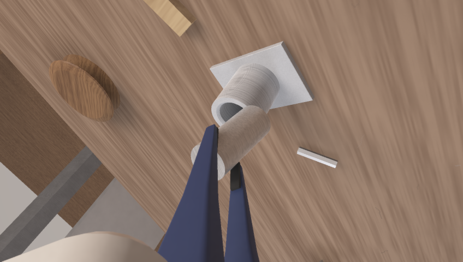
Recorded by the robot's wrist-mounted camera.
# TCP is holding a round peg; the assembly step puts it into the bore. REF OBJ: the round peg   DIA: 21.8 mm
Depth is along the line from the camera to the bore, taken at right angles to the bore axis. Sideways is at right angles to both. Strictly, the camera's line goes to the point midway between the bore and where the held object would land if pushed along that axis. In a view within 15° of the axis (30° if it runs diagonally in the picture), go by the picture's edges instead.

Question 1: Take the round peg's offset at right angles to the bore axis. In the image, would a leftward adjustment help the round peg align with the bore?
Yes
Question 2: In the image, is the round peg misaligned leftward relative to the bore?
No
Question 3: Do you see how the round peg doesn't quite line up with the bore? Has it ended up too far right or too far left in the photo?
It's ended up too far right.
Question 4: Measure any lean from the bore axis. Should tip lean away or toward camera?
toward
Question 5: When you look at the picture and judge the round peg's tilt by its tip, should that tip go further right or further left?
The tip should go further left.
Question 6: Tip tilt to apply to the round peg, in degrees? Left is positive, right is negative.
+12°
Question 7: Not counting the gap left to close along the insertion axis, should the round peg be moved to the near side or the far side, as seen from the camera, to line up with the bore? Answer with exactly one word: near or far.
far
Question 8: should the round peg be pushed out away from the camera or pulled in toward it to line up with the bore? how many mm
pushed out away from the camera, 13.7 mm
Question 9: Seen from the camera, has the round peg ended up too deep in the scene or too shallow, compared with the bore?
Too shallow
